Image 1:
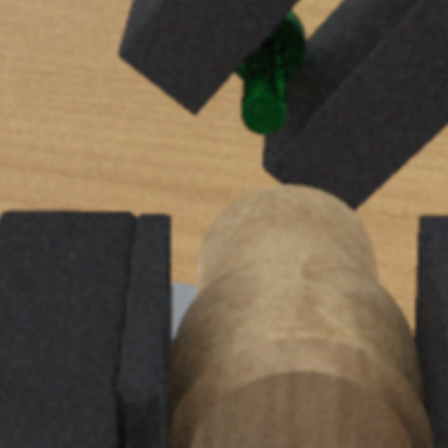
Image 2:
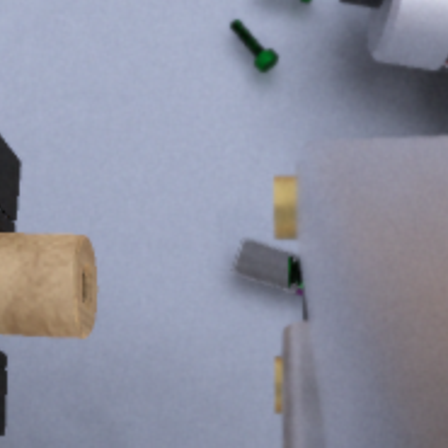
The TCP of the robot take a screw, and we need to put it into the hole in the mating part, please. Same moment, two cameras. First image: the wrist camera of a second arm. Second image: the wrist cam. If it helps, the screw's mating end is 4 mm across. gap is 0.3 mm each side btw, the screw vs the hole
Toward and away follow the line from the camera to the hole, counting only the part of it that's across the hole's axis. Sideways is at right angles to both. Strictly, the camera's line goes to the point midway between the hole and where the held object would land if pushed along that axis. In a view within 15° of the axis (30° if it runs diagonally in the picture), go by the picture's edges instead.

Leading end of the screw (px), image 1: [263, 114]
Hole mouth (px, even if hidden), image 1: [286, 263]
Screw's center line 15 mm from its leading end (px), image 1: [265, 50]
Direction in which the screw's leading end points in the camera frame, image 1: [-0.03, 0.25, -0.97]
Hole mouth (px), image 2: [87, 286]
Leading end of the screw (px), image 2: [288, 272]
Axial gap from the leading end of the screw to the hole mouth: 24 mm
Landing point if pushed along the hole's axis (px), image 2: [86, 274]
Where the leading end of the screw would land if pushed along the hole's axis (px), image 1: [269, 250]
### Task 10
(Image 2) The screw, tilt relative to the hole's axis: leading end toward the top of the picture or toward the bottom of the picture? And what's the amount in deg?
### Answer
Up, 2 deg
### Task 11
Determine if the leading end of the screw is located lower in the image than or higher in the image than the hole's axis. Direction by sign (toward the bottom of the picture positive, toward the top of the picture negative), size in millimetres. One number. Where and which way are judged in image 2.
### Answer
-1
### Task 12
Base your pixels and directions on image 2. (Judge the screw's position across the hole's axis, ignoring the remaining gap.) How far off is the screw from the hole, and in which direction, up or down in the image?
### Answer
1 mm up
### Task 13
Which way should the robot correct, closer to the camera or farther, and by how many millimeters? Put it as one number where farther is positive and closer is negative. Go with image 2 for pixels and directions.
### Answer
+1 mm
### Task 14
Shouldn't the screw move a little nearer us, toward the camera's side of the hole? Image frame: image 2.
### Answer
No
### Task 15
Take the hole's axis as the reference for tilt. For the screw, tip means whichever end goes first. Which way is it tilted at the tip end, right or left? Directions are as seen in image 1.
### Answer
left
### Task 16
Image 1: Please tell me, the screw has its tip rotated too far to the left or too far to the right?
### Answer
Too far to the left.
